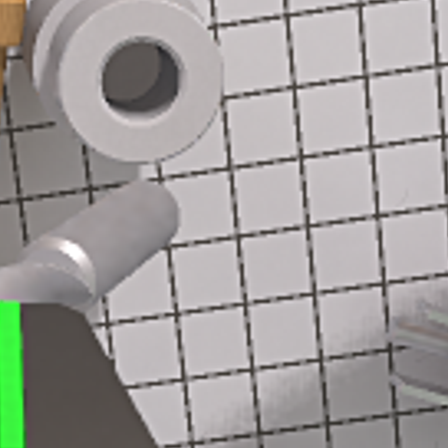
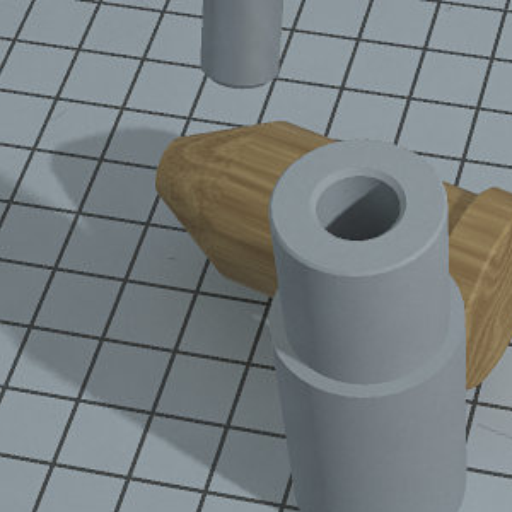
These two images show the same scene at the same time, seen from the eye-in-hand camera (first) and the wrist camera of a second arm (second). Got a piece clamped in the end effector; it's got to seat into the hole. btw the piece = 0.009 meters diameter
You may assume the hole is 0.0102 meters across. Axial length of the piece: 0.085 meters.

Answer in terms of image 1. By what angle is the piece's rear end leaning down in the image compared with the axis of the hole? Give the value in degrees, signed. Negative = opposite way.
0

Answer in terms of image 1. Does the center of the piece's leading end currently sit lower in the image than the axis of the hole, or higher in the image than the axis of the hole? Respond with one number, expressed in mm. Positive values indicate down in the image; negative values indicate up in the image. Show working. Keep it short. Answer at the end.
Leading end at [145, 214], hole at [141, 82]
Gap along the axis ≈ 15.8 mm
Pushed straight in, it lands at [131, 191]
Its miss has a component of 109.1 px down in the image
Scale that way ≈ 7.67 px/mm
Offset = 109.1 / 7.67 = 14.2 mm
Final answer: 14.2

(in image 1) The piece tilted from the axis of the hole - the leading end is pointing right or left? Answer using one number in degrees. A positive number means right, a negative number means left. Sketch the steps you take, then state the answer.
Leading end at [145, 214]
30 mm back along its center line: [74, 265]
If it were straight, that would be at [179, 270]
The difference has a component of 102.8 px left
At about 9.56 px/mm, that's 102.8 / 9.56 = 10.8 mm
Its rear end leans asin(10.8 / 30) = 21° that way, so its leading end points right
Final answer: 21
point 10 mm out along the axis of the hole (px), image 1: [150, 91]
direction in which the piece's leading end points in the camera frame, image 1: [0.37, -0.23, 0.90]
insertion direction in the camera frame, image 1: [0.01, -0.25, 0.97]
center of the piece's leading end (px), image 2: [239, 74]
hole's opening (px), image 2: [357, 203]
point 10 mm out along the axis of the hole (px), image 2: [353, 146]
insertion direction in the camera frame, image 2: [0.03, 0.54, 0.84]
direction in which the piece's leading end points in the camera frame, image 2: [-0.11, 0.79, 0.61]
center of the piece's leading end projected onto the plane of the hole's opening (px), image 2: [252, 167]

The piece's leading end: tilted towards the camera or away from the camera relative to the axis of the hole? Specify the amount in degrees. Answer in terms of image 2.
towards, 19 degrees
